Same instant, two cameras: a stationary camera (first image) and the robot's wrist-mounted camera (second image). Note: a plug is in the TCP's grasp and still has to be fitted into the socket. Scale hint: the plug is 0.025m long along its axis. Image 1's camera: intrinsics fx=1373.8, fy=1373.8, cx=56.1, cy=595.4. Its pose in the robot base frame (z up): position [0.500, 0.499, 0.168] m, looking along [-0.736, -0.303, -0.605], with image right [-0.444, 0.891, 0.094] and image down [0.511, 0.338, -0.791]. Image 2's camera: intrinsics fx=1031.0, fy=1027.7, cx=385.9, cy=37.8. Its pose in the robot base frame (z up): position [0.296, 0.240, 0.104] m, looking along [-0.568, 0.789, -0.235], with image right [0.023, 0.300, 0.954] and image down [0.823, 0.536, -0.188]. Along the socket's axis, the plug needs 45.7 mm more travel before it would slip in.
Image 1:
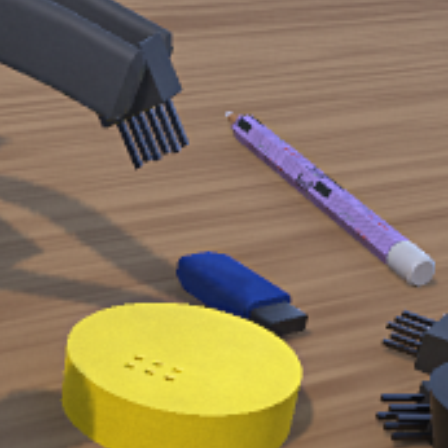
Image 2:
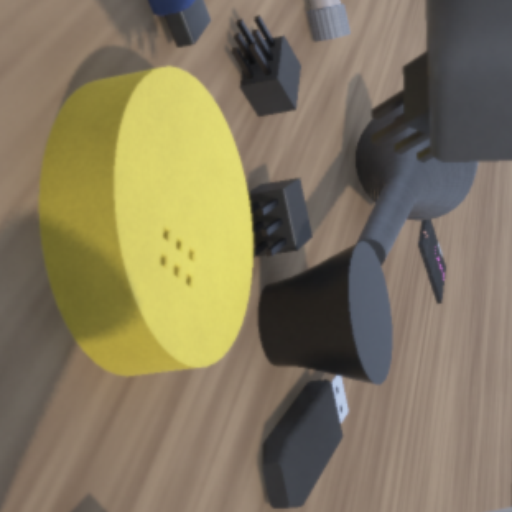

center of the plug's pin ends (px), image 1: (162, 156)
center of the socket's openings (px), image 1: (153, 367)
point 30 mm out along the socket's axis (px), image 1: (171, 249)
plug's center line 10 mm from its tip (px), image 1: (144, 114)
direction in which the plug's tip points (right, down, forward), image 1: [0.42, 0.84, 0.35]
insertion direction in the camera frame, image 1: [-0.09, 0.79, 0.61]
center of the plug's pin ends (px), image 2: (397, 136)
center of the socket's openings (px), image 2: (178, 256)
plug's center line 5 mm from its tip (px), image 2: (416, 125)
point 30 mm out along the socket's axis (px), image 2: (331, 233)
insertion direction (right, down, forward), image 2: [-0.95, 0.19, 0.24]
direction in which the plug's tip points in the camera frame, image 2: [-0.63, 0.44, 0.64]
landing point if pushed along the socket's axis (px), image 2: (160, 177)
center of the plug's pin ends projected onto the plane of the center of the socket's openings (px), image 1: (136, 338)
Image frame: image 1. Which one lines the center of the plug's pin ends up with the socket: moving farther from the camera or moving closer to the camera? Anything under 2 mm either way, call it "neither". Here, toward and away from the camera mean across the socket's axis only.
closer
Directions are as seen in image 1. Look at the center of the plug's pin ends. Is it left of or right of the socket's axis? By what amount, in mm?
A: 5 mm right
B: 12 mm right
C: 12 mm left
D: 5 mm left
D
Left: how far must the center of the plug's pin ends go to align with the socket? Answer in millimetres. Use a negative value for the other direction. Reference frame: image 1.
-5
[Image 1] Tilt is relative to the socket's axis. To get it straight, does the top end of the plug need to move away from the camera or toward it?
Toward
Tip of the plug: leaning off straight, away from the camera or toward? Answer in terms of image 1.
Toward
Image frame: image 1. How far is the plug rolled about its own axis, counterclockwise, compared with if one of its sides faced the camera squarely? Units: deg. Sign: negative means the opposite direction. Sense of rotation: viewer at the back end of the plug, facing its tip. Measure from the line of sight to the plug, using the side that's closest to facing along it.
-27
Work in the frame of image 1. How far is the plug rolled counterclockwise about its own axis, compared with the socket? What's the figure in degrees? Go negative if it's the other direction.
0
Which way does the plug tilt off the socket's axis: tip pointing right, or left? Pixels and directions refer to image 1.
right
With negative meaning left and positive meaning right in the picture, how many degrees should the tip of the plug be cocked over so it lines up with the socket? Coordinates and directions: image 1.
-32°
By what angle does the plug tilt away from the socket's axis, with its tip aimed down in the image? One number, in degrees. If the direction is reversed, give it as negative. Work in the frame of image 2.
14
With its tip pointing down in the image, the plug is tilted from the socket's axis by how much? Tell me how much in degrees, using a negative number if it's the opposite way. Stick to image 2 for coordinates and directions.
14
